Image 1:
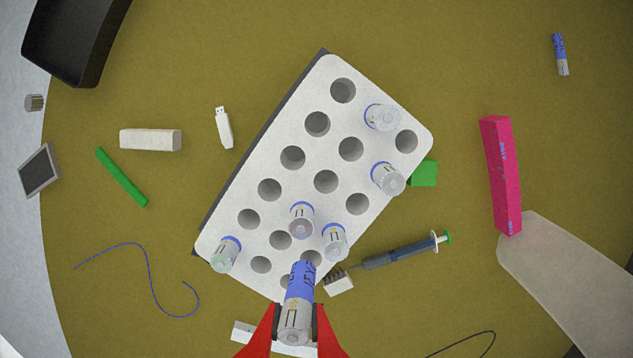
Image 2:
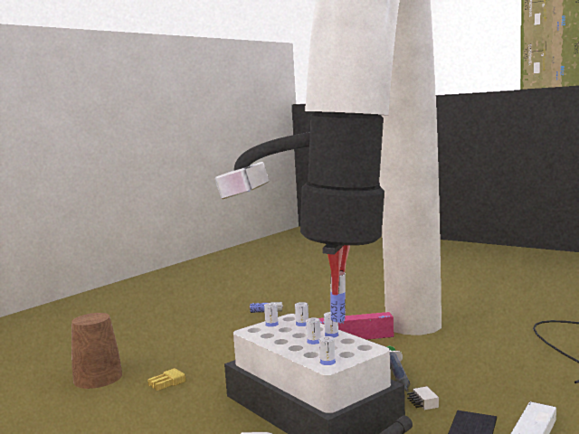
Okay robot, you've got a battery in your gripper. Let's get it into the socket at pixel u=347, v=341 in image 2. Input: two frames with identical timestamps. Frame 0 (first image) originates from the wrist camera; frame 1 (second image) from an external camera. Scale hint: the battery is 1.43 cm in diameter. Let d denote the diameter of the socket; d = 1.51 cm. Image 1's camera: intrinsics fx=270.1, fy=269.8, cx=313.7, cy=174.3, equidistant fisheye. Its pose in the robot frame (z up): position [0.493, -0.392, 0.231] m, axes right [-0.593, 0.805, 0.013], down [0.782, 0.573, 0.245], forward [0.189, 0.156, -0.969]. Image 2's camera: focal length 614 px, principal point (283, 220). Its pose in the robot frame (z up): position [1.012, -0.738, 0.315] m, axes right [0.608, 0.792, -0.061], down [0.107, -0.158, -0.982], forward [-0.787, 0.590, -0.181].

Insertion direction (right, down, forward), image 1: [-0.01, -0.24, 0.97]
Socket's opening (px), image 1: (310, 259)
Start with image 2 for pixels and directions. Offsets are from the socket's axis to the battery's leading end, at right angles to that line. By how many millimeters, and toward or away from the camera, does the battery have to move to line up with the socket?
2 mm away from the camera.
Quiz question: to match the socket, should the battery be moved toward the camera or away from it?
Away from it
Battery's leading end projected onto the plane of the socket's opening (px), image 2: (338, 342)
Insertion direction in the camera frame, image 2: [0.06, 0.98, 0.18]
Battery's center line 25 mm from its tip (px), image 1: (299, 299)
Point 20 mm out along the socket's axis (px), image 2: (346, 322)
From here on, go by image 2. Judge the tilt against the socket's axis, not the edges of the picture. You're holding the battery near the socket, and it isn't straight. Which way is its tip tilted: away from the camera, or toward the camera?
away
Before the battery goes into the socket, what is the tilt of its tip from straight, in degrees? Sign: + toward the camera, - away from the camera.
-5°
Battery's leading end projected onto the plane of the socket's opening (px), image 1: (304, 248)
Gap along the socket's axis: 24 mm
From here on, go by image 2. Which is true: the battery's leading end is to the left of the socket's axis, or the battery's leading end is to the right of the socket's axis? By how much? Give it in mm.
9 mm left
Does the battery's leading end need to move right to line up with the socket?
Yes
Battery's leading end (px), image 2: (337, 319)
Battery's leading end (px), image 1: (303, 269)
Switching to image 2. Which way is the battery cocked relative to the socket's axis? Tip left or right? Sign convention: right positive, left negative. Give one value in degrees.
-3
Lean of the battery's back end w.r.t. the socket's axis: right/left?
Right
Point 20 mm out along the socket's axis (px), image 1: (310, 276)
